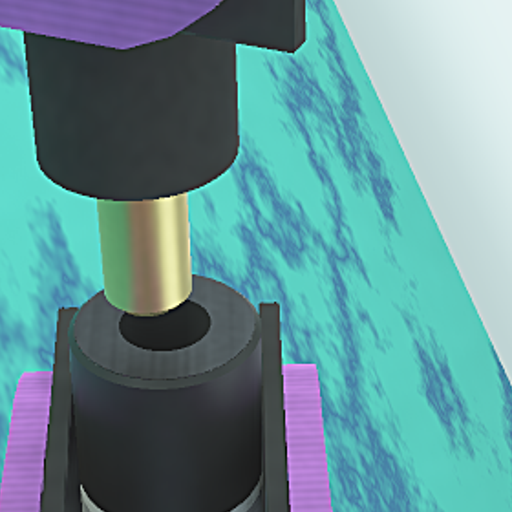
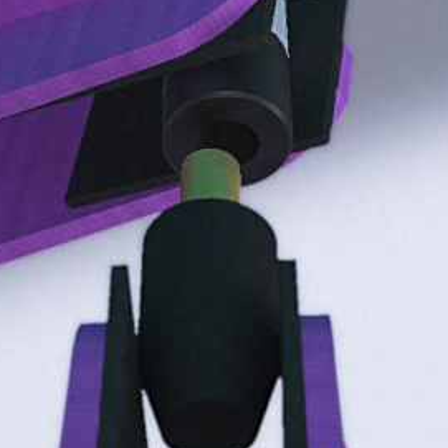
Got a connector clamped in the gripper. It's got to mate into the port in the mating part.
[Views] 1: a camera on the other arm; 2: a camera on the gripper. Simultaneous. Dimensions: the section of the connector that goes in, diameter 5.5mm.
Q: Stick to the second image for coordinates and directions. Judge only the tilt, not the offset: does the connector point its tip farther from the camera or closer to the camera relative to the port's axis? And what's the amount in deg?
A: 1° farther
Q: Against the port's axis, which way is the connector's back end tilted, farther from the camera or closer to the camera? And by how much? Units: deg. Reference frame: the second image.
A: 1° closer
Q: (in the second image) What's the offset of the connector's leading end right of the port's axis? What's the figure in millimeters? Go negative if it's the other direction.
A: -2
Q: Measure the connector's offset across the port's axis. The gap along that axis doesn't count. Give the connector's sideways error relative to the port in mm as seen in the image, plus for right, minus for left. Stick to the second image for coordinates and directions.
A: -2 mm
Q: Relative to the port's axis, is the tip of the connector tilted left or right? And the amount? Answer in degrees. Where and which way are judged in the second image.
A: 0°
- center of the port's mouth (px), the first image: (165, 324)
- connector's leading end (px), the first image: (149, 298)
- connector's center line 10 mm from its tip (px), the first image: (139, 162)
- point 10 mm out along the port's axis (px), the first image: (159, 193)
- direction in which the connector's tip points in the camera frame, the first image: [-0.01, 0.85, 0.53]
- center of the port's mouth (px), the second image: (227, 144)
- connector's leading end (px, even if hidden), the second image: (210, 165)
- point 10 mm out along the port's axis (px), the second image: (229, 217)
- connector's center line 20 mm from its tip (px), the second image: (209, 323)
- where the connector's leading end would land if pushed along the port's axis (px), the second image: (210, 143)
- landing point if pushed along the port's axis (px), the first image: (151, 337)
